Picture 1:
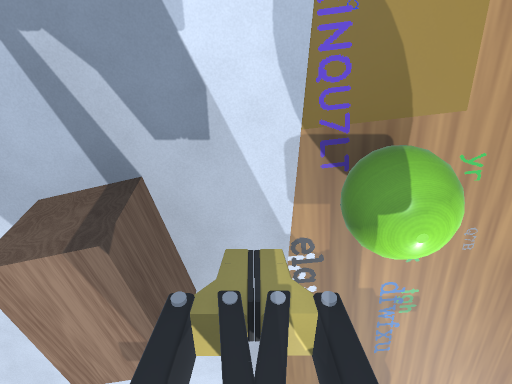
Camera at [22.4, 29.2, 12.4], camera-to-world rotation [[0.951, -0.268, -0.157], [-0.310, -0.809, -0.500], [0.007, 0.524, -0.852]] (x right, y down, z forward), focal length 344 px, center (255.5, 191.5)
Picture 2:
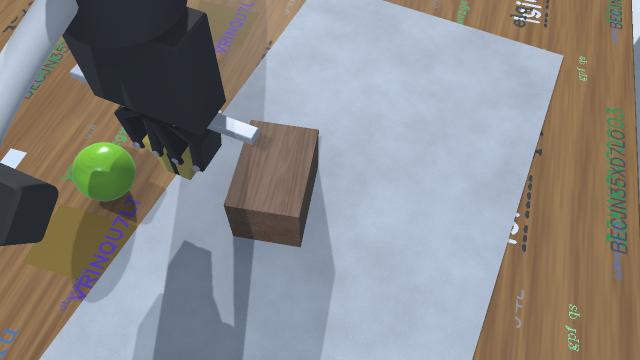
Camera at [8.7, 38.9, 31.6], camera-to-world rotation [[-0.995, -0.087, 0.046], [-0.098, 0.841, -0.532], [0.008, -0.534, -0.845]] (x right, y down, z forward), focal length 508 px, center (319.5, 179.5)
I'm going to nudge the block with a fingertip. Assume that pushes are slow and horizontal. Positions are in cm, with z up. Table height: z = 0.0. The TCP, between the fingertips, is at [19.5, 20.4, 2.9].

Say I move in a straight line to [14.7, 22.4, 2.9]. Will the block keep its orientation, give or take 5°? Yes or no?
No
